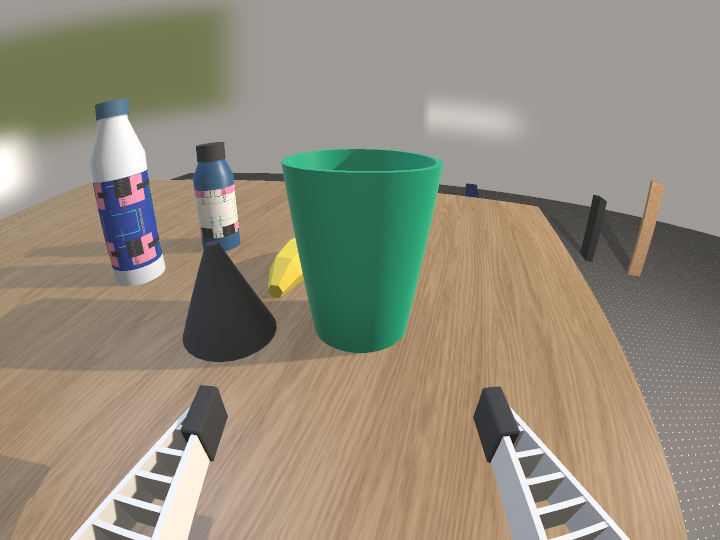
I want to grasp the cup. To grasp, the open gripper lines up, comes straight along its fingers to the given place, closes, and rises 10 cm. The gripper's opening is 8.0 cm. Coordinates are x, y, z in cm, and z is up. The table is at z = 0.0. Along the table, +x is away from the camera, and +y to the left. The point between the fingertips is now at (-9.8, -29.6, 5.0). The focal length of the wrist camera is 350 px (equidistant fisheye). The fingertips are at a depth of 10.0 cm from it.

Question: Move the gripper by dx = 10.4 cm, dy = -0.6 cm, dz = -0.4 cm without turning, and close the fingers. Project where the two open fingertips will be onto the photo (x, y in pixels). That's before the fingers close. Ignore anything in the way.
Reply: (293, 266) and (435, 267)

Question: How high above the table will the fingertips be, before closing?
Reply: 4.6 cm

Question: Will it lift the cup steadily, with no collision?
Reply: Yes.
